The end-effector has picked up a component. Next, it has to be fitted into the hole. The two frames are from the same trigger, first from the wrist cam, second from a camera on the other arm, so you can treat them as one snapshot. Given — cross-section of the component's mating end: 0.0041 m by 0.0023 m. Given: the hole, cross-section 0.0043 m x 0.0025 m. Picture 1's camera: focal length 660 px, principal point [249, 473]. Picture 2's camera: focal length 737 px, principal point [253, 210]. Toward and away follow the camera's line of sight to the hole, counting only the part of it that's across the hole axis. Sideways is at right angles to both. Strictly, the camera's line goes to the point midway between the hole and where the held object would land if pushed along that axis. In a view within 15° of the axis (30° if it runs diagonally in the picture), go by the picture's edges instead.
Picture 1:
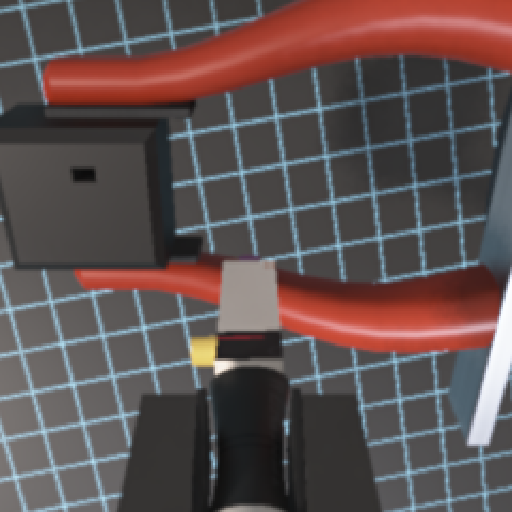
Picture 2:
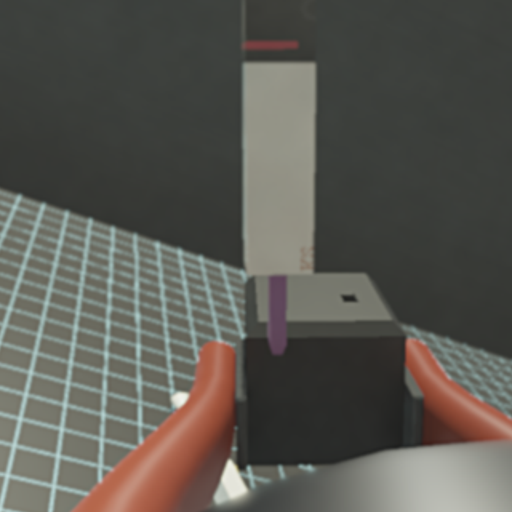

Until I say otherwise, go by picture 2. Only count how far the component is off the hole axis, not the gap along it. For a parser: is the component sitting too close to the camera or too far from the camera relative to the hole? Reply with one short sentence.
It is too close to the camera.
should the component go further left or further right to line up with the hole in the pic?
further right
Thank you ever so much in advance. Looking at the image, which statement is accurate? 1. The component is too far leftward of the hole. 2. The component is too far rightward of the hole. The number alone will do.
1
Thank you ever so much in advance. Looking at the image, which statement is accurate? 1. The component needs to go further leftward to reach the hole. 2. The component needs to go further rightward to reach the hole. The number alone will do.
2
